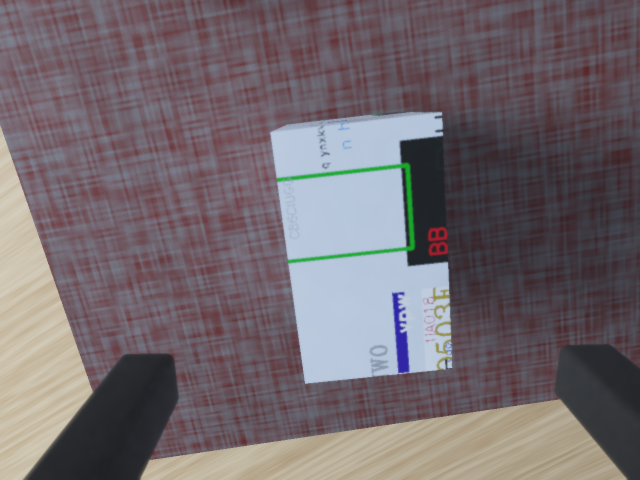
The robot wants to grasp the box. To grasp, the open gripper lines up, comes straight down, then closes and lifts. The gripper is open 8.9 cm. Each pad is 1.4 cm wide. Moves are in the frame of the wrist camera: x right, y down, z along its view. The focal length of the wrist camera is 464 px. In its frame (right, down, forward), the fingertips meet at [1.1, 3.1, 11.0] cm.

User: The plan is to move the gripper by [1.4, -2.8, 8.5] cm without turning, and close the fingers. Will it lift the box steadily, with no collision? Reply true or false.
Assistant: true

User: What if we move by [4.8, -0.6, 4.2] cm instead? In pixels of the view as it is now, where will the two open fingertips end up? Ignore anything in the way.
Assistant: [363, 319] and [634, 314]
